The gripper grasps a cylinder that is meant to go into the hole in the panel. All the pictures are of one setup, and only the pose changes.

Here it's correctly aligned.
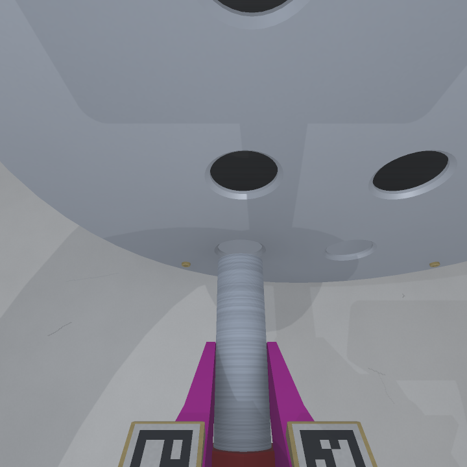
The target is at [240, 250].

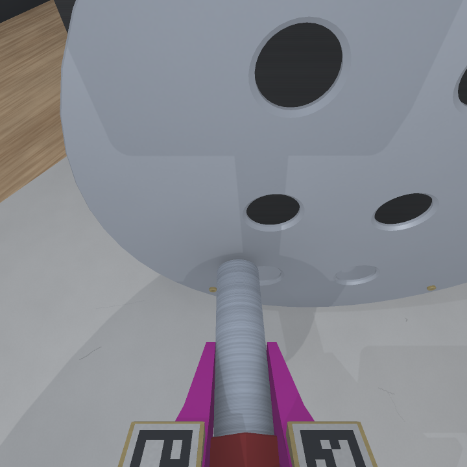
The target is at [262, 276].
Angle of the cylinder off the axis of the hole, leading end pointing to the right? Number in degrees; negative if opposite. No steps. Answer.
-1
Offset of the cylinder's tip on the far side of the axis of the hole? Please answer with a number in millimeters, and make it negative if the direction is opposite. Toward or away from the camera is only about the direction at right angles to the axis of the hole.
-14
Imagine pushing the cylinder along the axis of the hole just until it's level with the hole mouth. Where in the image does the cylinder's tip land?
[237, 263]

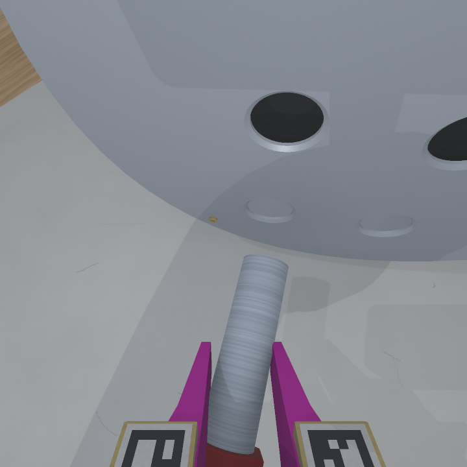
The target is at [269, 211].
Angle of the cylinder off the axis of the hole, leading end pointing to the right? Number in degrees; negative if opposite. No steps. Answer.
5
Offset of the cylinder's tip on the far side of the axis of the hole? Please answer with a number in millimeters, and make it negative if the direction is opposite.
7
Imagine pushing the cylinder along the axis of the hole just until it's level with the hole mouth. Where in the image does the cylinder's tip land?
[271, 219]

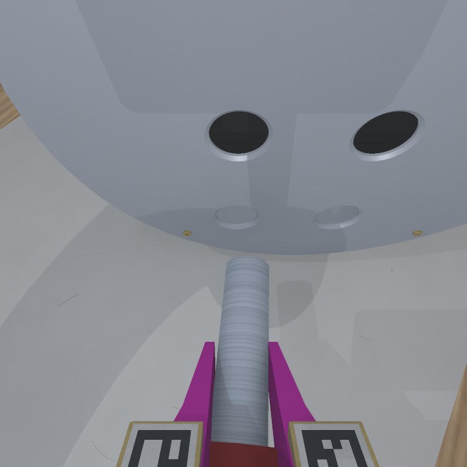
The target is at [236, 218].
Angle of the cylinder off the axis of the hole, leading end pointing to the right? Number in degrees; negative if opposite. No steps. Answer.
4
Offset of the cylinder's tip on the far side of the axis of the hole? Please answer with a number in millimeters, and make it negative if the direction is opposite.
3
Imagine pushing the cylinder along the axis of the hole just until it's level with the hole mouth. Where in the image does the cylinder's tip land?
[246, 220]
